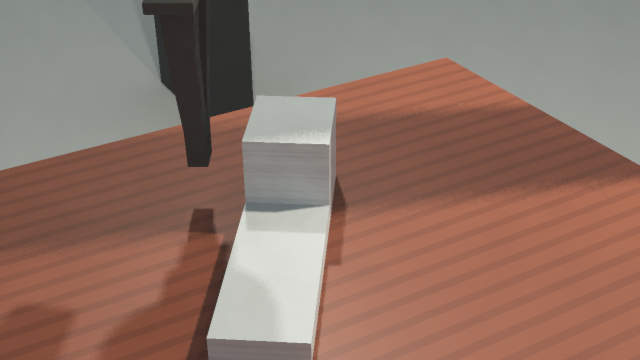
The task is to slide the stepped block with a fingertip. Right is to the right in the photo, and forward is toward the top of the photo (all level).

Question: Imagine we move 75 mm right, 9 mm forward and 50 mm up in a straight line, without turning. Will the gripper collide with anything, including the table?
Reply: Yes
